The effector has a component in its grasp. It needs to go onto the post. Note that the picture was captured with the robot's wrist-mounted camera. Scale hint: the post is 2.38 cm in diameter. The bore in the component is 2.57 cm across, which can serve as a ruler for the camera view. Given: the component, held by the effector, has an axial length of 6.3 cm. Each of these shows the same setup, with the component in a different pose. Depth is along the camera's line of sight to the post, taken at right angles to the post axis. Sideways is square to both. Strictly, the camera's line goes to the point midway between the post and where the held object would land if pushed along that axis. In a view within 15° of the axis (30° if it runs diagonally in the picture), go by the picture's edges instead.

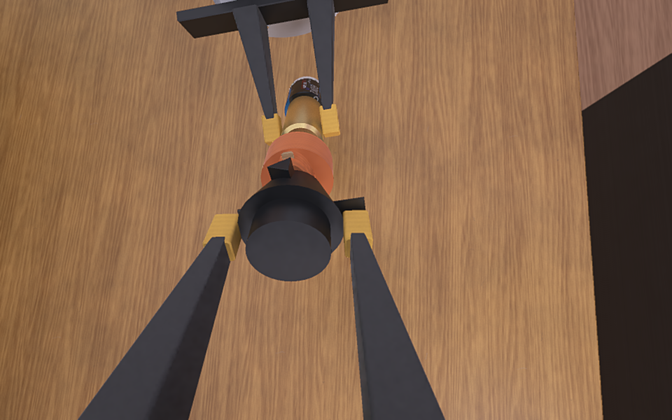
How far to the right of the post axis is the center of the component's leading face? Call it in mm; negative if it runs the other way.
0
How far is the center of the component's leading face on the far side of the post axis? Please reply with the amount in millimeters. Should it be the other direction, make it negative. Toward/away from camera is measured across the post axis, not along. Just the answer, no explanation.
0
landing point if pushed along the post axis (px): [301, 145]

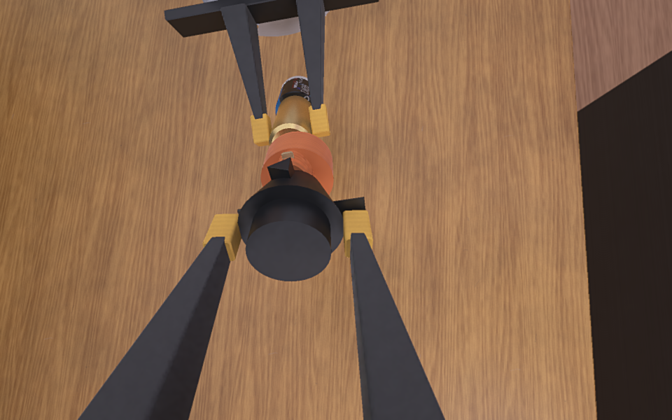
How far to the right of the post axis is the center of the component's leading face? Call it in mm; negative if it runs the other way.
6
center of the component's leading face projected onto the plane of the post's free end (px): [301, 146]

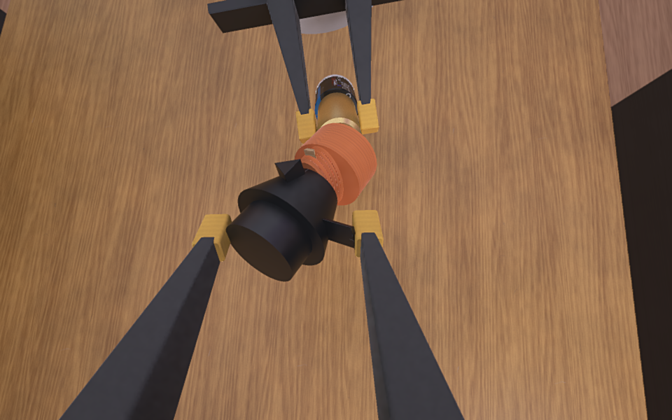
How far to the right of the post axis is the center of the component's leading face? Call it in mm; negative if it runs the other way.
2
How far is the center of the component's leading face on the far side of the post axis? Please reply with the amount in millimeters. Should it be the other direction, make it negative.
-1
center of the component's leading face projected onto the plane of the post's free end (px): [342, 139]

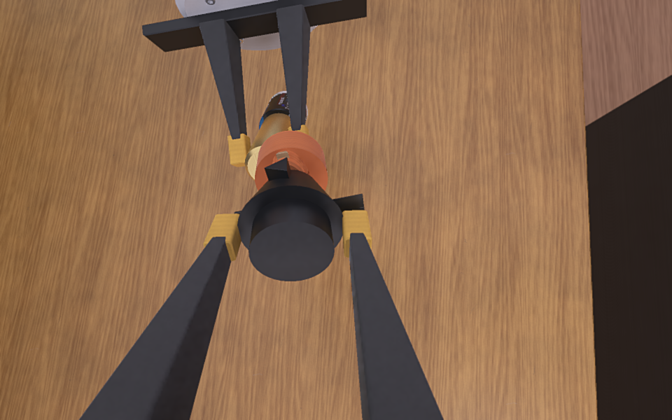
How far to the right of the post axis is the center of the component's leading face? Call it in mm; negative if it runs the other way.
10
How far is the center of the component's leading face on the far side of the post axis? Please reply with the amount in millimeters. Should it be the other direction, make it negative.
-10
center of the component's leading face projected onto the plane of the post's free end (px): [292, 159]

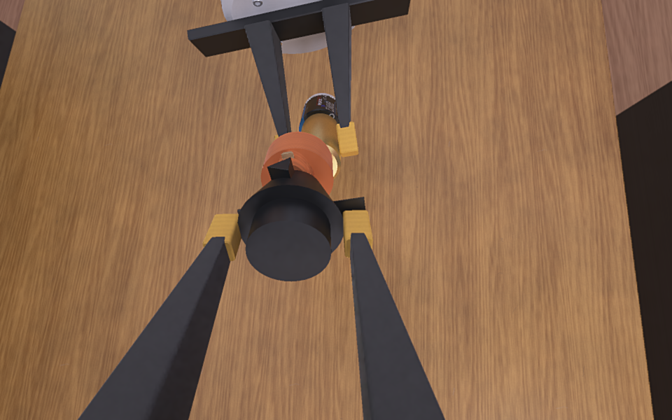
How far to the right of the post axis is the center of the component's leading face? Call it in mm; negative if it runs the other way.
-9
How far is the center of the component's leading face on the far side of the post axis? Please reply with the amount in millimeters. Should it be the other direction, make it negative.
-1
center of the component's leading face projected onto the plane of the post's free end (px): [299, 161]

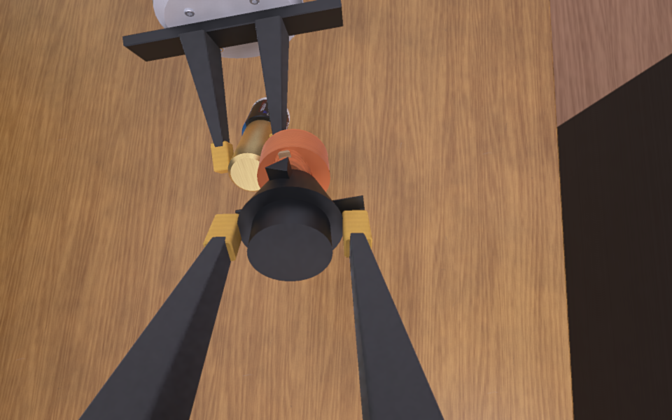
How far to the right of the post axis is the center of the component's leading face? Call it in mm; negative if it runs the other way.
20
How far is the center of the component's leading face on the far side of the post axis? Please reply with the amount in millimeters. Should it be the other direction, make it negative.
-19
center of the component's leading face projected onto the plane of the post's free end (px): [295, 154]

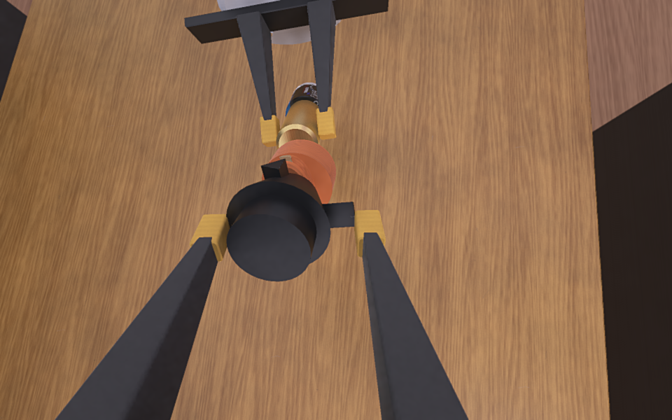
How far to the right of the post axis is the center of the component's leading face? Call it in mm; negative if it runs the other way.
7
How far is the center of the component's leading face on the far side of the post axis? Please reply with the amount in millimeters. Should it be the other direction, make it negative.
1
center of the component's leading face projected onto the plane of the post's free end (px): [308, 151]
